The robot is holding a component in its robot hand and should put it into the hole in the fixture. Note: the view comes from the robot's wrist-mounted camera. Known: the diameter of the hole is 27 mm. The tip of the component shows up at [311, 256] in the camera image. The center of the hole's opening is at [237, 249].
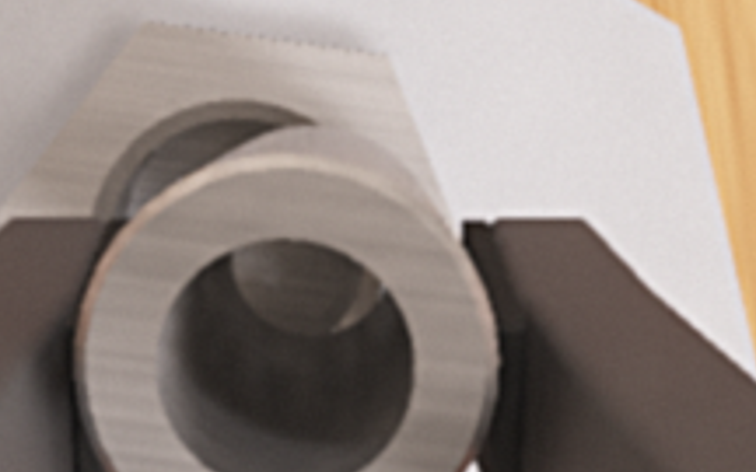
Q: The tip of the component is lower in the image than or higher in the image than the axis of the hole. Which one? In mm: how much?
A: lower, 0.2 mm
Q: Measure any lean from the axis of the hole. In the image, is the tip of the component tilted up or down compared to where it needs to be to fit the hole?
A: down
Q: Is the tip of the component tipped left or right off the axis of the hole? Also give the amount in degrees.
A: right, 1°
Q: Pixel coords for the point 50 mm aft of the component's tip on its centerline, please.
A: [294, 329]
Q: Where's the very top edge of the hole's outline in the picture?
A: [236, 119]
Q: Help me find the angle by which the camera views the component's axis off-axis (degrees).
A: 6°
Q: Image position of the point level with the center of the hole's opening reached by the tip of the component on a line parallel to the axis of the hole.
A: [311, 251]
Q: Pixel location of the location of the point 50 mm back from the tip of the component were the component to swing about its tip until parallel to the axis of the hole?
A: [312, 348]
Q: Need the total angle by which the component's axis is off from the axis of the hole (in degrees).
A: 2°
